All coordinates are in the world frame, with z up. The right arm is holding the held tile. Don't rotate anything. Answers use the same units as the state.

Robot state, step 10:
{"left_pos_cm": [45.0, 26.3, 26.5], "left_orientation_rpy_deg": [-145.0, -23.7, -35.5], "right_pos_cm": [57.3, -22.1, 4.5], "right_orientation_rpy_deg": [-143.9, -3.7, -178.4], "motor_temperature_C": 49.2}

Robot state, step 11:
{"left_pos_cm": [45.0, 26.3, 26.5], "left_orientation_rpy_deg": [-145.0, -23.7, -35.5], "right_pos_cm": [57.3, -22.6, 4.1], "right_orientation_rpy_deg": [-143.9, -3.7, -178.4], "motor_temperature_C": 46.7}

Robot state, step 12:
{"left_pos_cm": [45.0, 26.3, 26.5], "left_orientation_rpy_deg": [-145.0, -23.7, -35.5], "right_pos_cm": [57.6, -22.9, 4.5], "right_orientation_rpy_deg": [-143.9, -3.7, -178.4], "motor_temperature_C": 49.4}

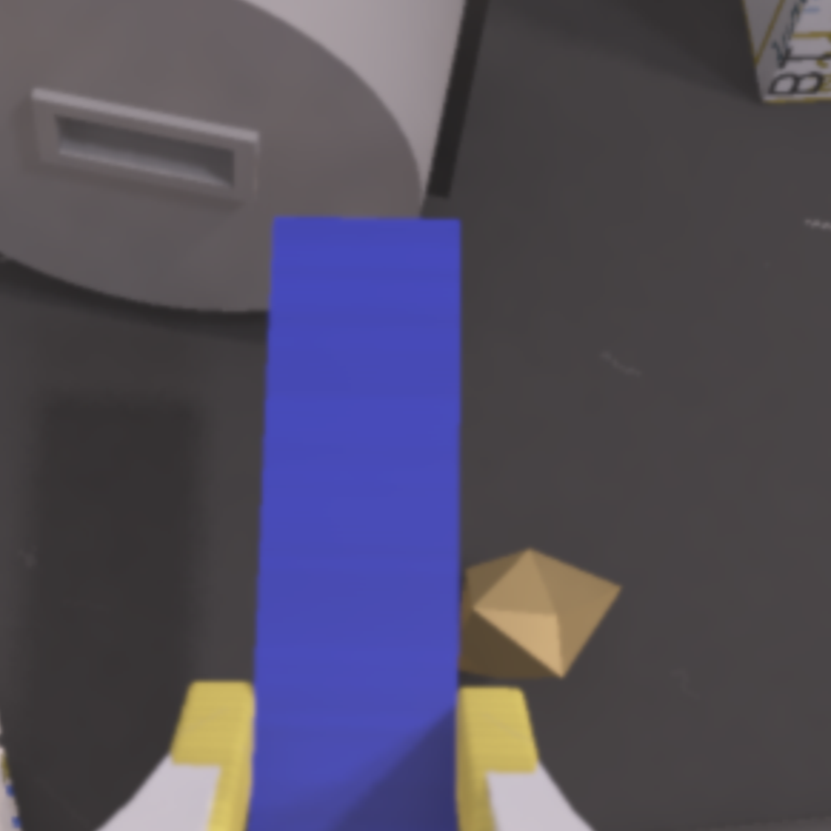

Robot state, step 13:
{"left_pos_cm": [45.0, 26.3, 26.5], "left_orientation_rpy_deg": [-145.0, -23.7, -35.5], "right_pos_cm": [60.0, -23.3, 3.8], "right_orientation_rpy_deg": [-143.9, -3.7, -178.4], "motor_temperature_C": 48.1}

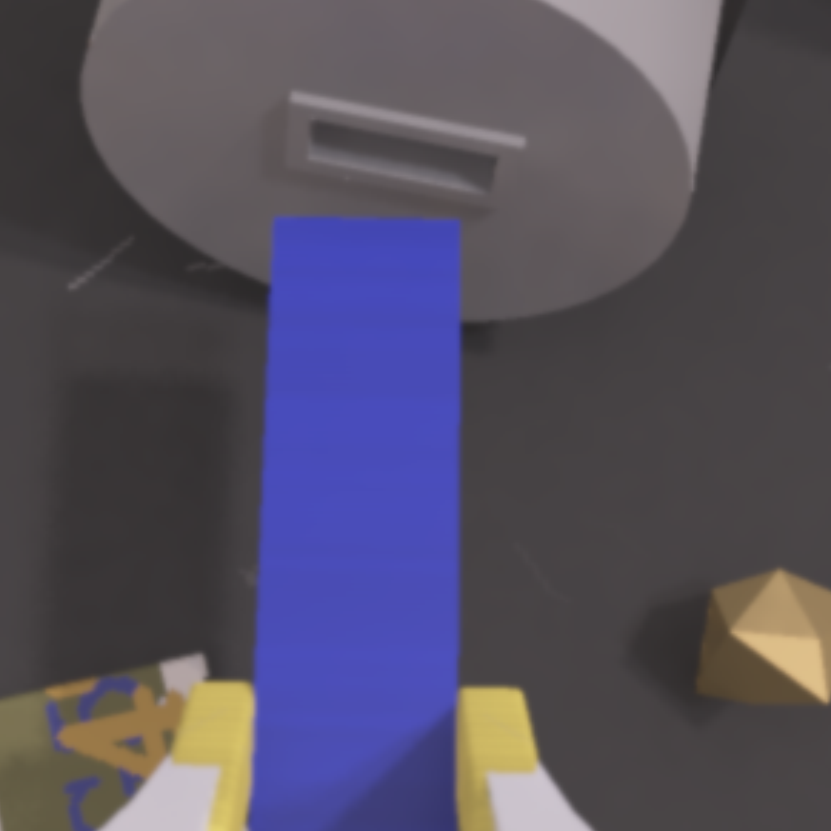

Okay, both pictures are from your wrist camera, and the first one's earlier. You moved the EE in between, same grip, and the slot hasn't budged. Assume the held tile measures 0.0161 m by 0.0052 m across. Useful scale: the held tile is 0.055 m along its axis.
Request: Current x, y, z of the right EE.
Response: [60.0, -23.3, 3.8]
